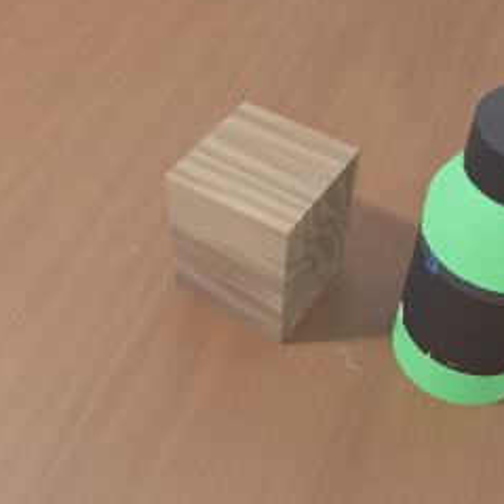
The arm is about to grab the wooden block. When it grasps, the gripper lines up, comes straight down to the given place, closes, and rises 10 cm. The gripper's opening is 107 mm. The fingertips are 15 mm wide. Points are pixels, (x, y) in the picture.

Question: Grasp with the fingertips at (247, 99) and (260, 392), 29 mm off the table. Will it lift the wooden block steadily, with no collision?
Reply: Yes
